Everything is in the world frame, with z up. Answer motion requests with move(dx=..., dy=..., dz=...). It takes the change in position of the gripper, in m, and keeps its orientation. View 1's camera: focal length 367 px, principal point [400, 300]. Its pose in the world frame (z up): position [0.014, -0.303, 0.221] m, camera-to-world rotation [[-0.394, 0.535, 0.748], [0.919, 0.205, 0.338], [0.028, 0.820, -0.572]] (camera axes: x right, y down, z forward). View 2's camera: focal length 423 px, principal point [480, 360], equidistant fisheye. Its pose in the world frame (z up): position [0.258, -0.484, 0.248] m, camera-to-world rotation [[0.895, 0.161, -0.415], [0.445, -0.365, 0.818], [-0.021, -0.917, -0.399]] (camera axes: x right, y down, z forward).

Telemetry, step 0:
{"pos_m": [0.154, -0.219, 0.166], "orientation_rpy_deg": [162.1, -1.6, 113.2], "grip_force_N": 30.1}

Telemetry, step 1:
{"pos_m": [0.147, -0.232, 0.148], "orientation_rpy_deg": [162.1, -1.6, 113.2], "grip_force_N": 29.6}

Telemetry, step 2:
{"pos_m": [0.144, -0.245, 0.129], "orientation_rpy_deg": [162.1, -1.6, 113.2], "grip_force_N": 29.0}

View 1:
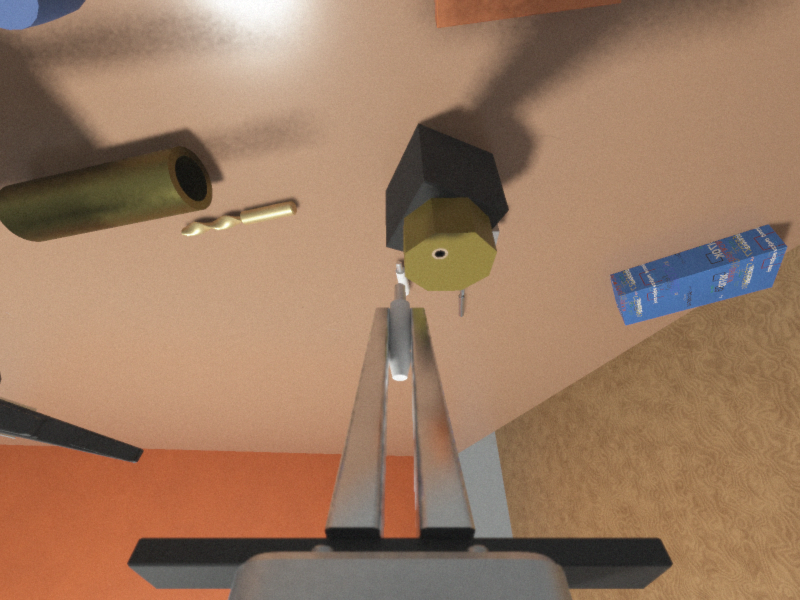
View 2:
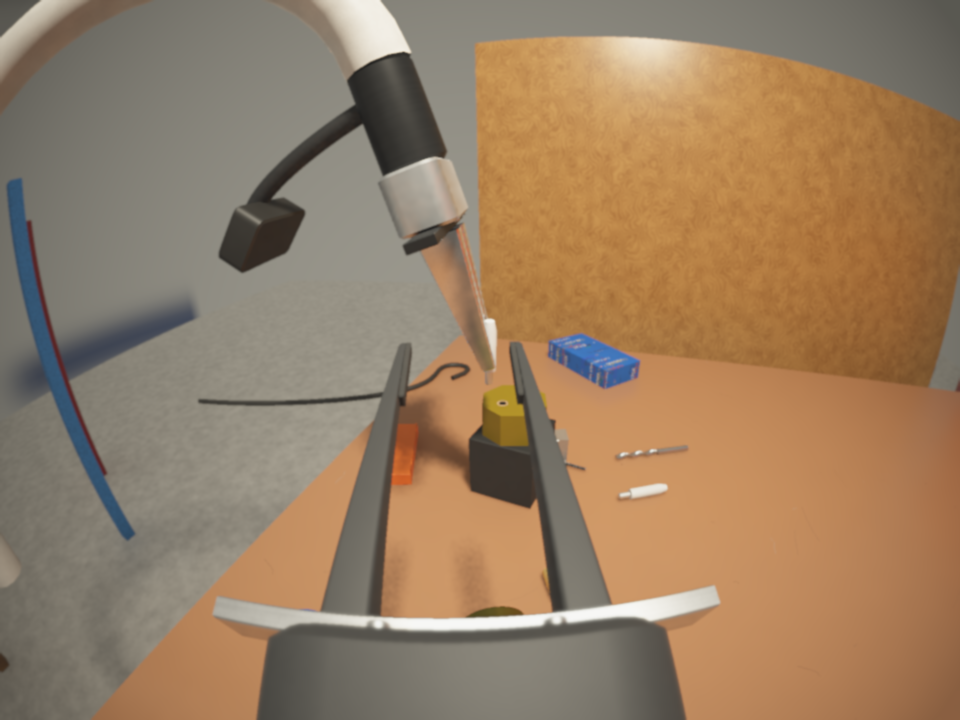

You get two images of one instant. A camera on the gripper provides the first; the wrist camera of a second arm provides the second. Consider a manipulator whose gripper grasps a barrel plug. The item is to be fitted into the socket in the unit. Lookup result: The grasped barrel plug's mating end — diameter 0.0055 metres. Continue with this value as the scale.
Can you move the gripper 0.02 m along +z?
move(dx=0.000, dy=0.000, dz=0.020)
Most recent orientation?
[162.1, -1.6, 113.2]
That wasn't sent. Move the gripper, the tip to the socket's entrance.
move(dx=0.000, dy=0.025, dz=-0.028)
